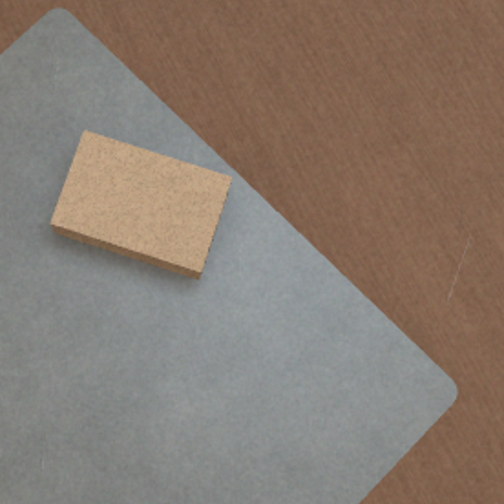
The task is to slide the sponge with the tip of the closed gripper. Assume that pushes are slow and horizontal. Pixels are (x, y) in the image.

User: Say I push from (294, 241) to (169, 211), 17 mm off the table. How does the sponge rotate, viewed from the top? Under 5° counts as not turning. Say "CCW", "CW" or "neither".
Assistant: neither
